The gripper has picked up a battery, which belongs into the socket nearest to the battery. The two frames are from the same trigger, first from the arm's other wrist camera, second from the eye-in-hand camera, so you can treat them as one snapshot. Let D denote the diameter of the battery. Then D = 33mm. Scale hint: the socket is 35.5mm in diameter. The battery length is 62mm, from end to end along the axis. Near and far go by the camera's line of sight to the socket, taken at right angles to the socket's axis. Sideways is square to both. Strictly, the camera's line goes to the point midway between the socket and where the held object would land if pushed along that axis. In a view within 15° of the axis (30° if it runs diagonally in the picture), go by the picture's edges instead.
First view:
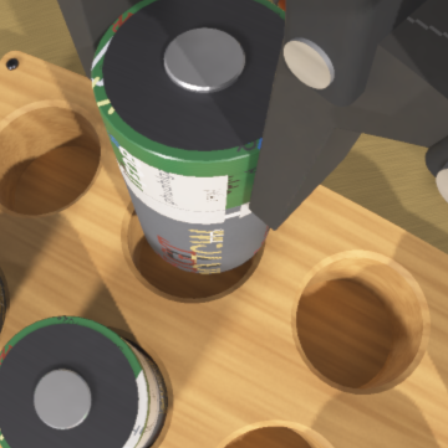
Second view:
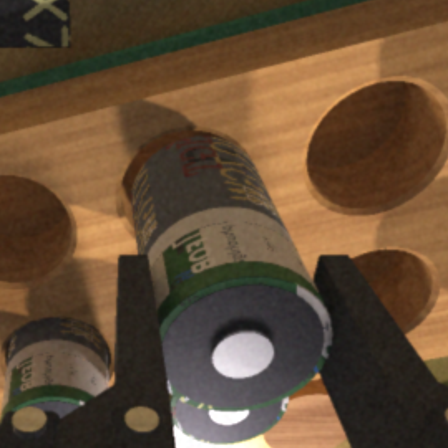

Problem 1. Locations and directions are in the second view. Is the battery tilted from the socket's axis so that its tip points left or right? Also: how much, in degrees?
0°

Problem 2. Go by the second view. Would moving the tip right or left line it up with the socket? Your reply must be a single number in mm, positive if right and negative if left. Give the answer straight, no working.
-2.2

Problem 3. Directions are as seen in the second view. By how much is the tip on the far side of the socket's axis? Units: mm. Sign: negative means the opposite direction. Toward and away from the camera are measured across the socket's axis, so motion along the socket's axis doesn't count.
-3.7

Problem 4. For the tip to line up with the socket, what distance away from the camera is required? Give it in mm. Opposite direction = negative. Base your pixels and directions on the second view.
3.7
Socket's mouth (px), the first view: (193, 231)
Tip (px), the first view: (206, 209)
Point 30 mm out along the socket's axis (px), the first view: (189, 186)
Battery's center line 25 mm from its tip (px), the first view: (205, 166)
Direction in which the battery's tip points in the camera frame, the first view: [-0.02, 0.19, 0.98]
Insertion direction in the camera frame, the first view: [-0.02, 0.19, 0.98]
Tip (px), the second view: (195, 196)
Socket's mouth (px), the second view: (185, 194)
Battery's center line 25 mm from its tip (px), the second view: (210, 247)
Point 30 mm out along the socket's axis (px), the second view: (201, 253)
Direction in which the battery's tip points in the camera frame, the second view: [0.00, -0.61, 0.79]
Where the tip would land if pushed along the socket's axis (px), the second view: (190, 180)
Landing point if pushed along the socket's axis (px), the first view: (206, 222)
